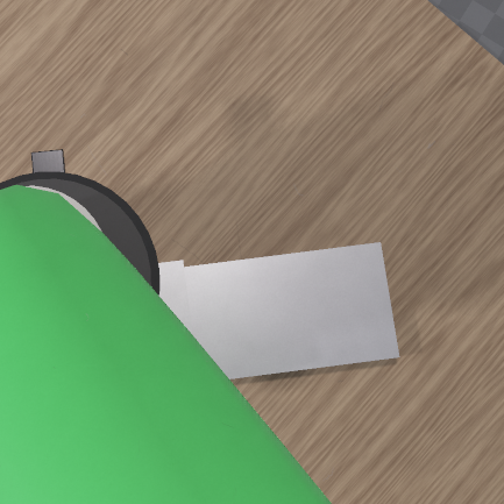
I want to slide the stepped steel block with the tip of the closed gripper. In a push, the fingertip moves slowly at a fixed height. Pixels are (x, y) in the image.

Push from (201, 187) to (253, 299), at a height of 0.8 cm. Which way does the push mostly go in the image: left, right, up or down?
down

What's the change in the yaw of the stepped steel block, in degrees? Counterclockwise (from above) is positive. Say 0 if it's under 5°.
-27
